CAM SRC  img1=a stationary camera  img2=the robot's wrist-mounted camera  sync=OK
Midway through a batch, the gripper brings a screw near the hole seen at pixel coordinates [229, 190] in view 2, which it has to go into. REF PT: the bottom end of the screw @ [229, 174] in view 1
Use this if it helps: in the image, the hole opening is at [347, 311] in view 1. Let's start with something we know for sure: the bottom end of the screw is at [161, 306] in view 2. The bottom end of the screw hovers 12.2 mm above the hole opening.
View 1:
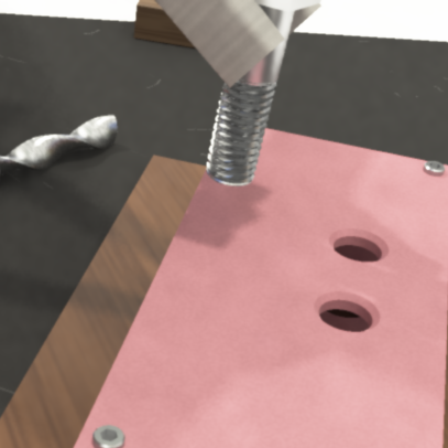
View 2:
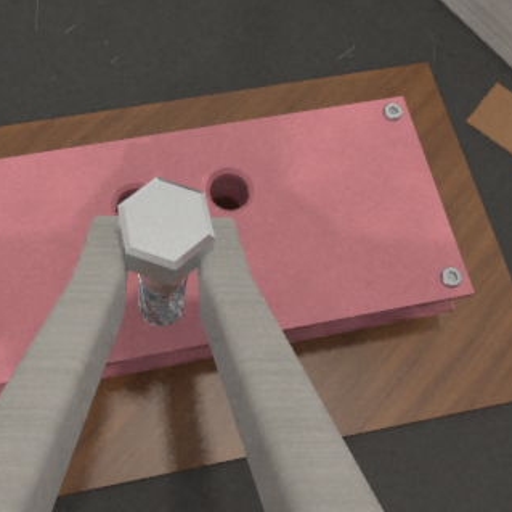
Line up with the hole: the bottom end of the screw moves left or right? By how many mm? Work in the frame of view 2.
Right, 14.4 mm

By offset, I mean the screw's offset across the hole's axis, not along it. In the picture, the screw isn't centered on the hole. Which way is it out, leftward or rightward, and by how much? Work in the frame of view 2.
Leftward, 14.4 mm

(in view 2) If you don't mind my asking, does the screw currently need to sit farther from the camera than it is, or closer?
farther

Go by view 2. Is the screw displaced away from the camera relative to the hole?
No

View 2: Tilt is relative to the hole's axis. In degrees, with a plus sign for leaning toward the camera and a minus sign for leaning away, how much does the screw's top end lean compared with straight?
-4°

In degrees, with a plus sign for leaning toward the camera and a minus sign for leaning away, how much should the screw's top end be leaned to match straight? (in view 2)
+4°

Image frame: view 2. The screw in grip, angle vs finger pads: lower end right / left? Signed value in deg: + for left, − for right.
1
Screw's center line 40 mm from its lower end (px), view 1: [266, 8]
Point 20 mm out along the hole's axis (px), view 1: [368, 234]
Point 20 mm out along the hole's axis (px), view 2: [235, 161]
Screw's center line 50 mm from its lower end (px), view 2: [165, 228]
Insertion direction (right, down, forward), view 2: [-0.04, 0.46, 0.89]
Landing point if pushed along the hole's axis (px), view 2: [160, 317]
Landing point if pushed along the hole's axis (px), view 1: [222, 218]

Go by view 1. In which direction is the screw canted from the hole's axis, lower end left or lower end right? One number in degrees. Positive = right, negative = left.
-4

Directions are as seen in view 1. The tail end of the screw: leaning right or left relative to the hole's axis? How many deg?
Right, 4°

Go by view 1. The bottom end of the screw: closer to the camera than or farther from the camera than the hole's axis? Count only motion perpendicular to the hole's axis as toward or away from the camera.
Farther

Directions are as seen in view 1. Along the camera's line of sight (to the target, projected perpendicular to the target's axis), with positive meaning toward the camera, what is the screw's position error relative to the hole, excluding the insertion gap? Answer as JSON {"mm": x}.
{"mm": -28.7}
